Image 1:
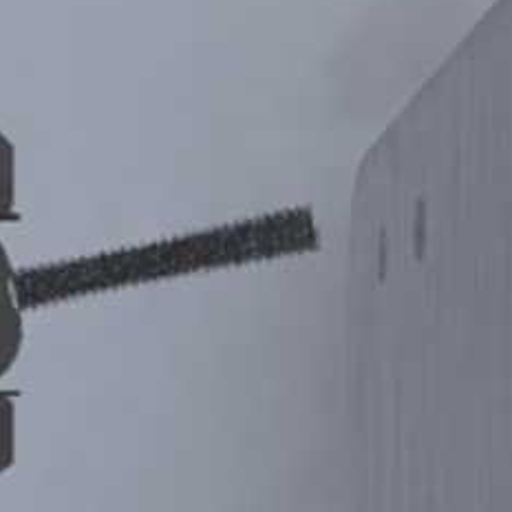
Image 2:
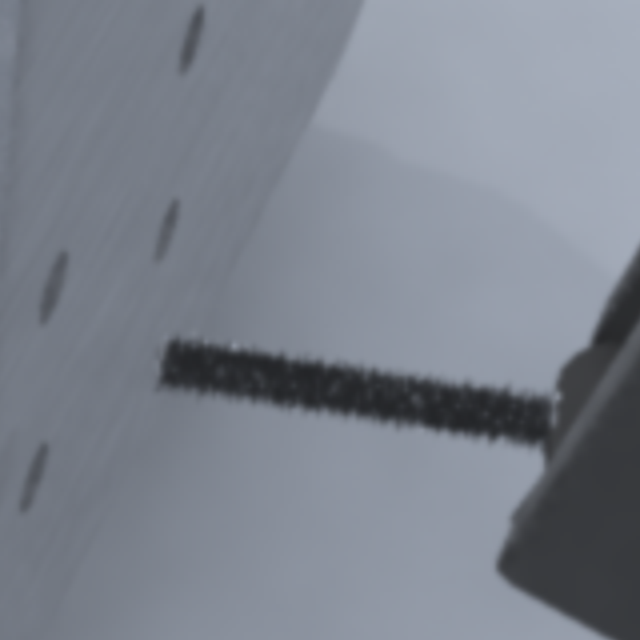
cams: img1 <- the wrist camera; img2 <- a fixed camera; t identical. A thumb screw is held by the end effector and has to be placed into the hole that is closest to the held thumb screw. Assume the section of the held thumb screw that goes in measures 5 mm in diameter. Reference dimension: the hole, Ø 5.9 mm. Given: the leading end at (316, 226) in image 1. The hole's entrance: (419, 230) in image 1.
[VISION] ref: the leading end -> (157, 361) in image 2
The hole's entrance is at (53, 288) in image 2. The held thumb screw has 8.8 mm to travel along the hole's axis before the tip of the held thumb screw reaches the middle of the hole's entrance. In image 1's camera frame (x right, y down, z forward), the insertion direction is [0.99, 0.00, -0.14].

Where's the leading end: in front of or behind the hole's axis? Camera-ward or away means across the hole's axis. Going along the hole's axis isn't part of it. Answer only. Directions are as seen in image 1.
behind

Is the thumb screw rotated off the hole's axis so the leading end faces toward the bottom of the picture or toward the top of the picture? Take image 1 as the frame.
up

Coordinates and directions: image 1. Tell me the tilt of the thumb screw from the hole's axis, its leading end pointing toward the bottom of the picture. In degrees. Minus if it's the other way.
-11

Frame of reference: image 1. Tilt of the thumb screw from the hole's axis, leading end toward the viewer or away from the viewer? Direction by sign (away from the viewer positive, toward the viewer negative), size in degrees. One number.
2

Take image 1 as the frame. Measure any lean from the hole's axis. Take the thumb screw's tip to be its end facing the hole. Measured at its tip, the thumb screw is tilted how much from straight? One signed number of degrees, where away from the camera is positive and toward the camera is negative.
+2°

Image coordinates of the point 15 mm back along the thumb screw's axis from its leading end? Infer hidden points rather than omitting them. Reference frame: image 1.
(158, 260)

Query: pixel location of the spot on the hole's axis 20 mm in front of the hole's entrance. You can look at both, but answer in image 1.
(196, 234)

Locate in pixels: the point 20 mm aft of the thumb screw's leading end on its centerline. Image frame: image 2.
(426, 403)

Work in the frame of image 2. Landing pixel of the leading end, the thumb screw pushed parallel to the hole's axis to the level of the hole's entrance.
(46, 326)

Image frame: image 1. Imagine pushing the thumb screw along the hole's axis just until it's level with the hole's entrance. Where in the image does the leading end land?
(413, 225)

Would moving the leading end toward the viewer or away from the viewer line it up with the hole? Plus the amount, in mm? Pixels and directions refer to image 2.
1.5 mm toward

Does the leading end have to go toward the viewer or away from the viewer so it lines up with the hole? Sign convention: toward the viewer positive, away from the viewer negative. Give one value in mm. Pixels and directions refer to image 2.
1.5

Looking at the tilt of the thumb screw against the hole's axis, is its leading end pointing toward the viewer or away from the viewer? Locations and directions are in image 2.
toward

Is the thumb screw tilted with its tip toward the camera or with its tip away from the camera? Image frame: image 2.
It's tilted 8° with its tip toward the camera.
